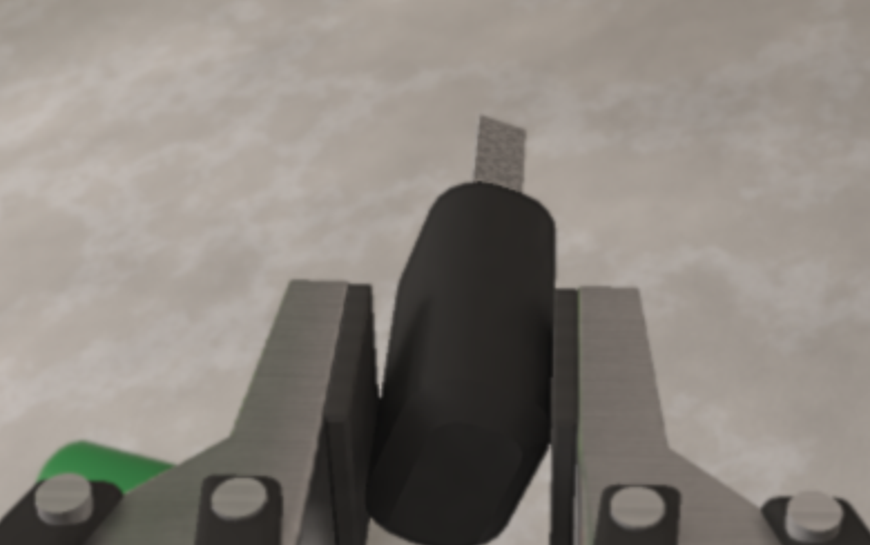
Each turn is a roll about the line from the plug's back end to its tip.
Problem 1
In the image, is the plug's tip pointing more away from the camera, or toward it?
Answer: Away
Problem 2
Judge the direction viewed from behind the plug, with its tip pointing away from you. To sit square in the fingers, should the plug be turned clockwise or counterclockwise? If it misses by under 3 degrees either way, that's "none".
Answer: Counterclockwise
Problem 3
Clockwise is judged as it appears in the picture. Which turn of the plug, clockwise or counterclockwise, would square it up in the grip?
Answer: Counterclockwise
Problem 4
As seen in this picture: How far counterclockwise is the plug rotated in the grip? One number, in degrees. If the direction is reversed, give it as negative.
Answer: -20
